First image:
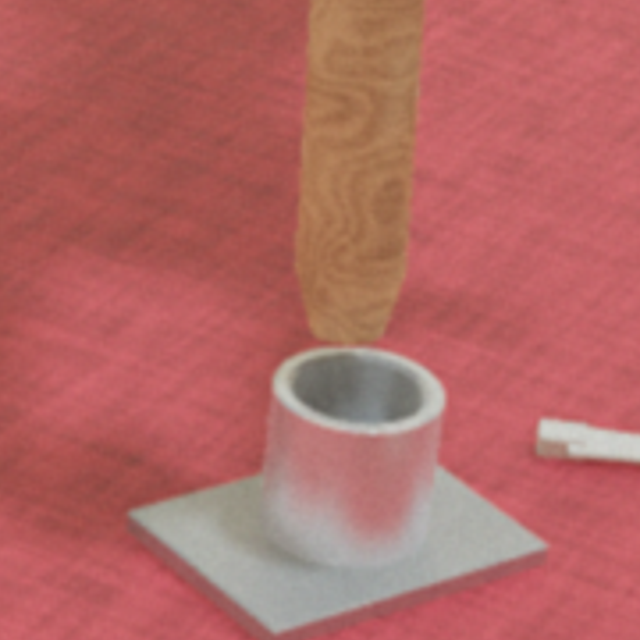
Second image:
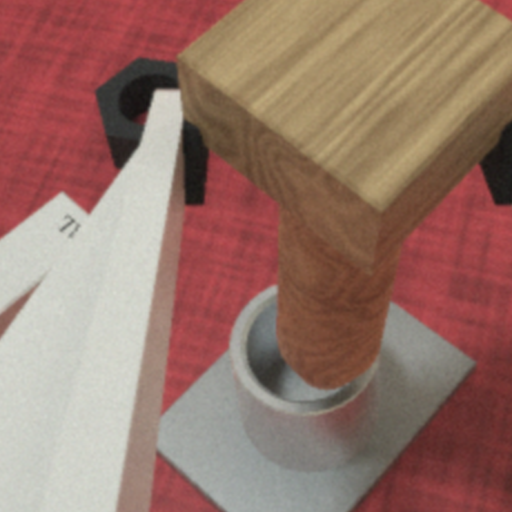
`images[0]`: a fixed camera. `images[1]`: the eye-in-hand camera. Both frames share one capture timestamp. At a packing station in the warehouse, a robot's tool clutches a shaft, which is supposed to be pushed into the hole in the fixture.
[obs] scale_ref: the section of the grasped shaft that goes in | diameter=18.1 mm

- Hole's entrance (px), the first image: [359, 387]
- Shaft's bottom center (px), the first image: [346, 330]
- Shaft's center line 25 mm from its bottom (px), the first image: [356, 187]
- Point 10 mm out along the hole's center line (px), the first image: [366, 334]
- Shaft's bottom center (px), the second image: [326, 357]
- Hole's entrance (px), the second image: [304, 343]
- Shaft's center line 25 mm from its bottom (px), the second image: [333, 297]
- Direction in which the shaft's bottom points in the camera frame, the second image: [0.00, 0.58, 0.82]
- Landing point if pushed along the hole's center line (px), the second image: [326, 374]
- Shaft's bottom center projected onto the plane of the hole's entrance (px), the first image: [342, 365]

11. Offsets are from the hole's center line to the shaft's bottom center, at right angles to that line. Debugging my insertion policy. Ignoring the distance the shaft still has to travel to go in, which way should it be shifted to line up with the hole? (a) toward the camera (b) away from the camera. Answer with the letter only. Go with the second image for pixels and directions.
b

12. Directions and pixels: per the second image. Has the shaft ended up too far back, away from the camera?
No

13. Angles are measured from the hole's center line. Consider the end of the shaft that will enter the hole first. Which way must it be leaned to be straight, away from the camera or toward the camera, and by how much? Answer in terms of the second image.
Toward the camera, 5°

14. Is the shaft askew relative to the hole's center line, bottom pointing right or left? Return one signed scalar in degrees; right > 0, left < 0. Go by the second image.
-4
